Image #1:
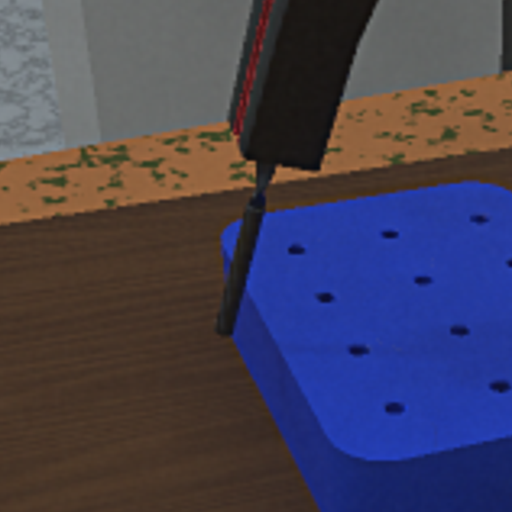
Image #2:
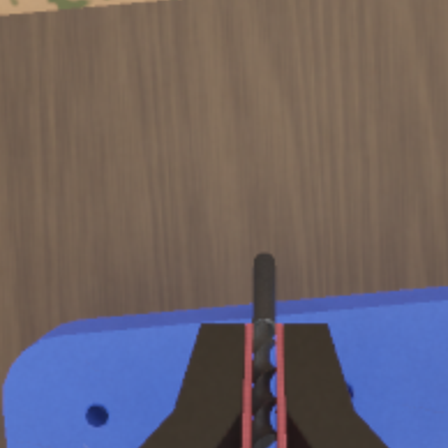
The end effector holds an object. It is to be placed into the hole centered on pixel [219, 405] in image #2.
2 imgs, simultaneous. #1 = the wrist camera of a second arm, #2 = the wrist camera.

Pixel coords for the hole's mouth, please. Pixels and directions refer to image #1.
[358, 348]
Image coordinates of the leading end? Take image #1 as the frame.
[223, 333]
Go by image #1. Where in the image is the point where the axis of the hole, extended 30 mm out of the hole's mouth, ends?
[353, 202]
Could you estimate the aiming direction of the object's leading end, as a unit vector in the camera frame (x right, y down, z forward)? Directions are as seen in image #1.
[-0.32, 0.80, 0.50]
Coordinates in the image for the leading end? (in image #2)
[264, 262]
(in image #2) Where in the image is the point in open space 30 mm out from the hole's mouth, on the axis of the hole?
[210, 445]
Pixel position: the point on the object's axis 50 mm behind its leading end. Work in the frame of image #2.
[264, 412]
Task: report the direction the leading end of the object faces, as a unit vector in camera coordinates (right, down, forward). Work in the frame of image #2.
[0.00, -0.35, 0.94]
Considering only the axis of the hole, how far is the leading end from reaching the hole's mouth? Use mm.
2.7 mm
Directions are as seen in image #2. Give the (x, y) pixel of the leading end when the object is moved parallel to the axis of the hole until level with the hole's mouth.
[264, 260]
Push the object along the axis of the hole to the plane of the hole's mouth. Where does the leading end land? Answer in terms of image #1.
[224, 345]
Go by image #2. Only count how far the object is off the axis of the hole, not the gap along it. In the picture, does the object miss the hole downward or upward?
It misses upward in the picture.
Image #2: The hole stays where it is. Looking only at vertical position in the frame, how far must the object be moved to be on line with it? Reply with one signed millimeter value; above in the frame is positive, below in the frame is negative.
-23.4 mm
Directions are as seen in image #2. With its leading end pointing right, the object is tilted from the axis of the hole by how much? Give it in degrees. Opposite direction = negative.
0
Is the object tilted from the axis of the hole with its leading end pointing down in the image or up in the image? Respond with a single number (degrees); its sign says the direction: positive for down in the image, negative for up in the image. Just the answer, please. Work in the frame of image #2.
-17
